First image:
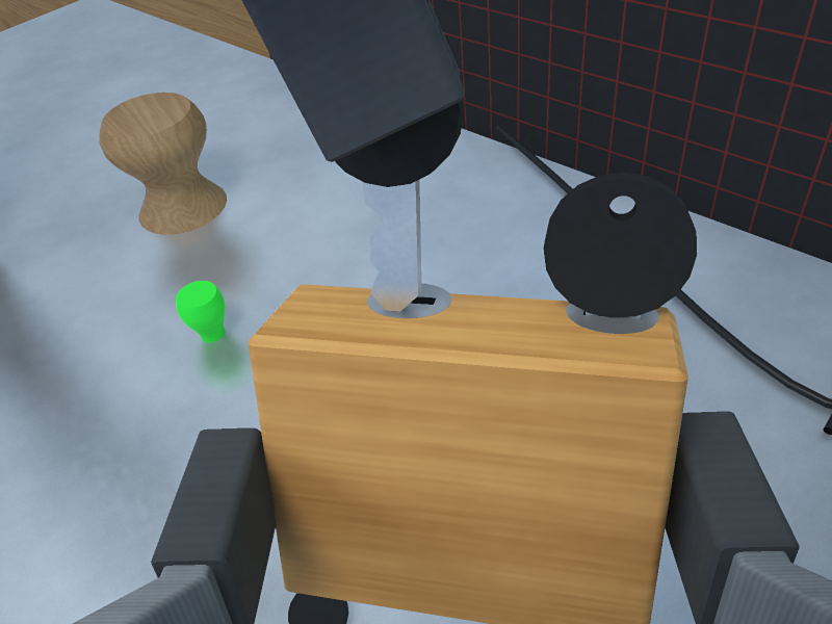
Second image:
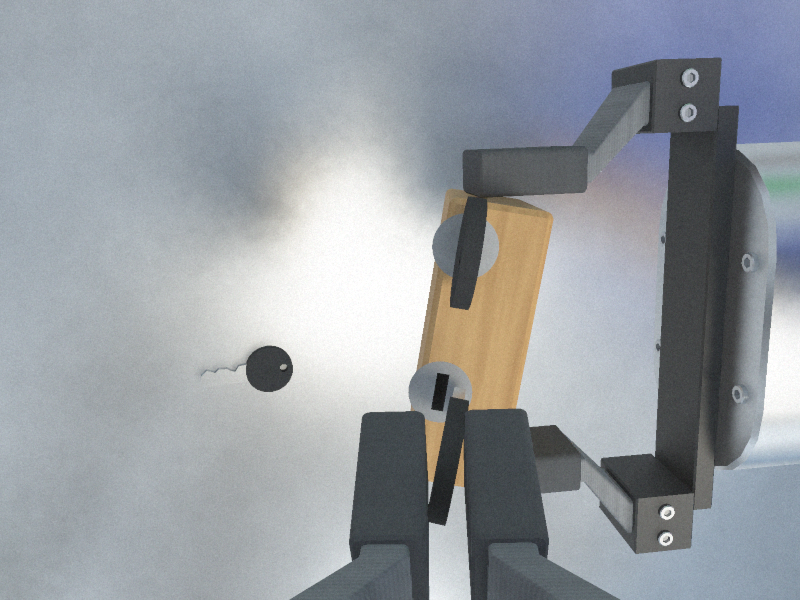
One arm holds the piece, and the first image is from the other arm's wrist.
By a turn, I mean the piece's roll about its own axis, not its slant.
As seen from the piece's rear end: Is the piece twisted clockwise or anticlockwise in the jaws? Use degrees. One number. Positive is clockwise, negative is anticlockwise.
12
